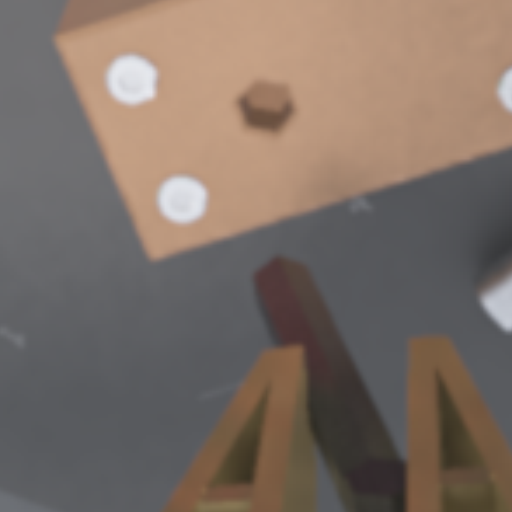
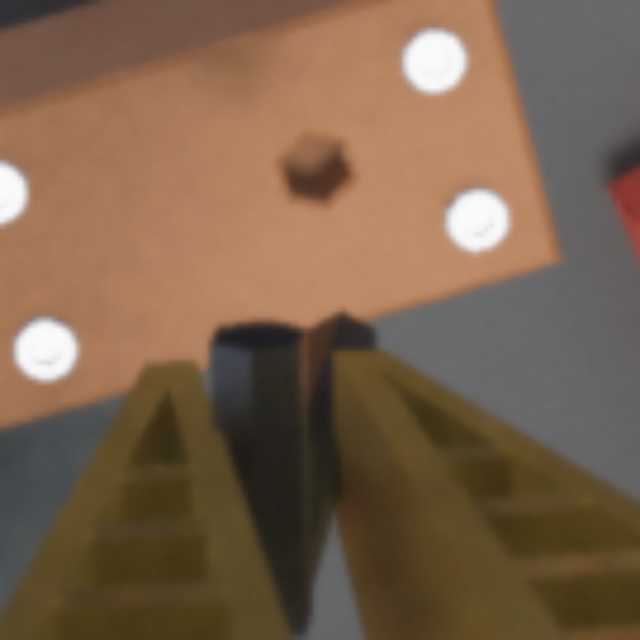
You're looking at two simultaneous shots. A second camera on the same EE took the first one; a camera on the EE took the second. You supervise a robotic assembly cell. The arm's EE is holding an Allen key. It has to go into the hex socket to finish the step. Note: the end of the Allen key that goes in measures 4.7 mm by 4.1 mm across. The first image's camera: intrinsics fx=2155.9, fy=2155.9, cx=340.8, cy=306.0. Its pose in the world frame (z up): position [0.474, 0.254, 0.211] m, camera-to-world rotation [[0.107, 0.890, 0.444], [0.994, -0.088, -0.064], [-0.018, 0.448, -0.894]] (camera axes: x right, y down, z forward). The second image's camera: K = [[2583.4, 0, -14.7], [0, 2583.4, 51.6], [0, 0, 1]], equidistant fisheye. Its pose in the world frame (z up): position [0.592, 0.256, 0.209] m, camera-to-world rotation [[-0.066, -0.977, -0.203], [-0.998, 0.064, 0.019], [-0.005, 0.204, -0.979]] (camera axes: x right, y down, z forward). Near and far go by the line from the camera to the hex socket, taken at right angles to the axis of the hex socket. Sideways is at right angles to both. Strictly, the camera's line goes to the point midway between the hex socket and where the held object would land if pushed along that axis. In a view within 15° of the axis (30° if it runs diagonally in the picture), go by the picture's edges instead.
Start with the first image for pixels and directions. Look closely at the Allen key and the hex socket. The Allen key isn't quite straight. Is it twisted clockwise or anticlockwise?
clockwise

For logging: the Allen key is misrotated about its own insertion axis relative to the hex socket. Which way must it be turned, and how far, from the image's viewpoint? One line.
counterclockwise 14 degrees

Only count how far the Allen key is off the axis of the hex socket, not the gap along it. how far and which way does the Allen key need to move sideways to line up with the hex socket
3 mm left

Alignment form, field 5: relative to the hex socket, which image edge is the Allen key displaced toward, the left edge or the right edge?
Right edge

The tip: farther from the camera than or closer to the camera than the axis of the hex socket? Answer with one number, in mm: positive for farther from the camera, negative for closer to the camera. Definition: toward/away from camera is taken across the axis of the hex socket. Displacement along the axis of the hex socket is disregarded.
-1

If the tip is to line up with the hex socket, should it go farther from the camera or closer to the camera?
farther

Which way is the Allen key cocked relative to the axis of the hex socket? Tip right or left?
left

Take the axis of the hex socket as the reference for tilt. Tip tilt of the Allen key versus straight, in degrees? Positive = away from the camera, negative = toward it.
+3°
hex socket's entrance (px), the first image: (266, 108)
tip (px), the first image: (280, 281)
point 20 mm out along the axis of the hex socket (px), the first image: (254, 197)
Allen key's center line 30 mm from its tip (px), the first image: (371, 479)
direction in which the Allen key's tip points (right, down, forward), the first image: [-0.21, -0.42, 0.88]
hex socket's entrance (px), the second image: (317, 170)
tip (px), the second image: (342, 346)
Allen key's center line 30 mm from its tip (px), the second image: (275, 546)
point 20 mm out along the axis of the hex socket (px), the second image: (353, 246)
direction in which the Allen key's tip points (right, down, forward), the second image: [0.24, -0.21, 0.95]
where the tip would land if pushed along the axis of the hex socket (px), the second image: (275, 182)
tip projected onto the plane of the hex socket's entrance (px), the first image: (298, 97)
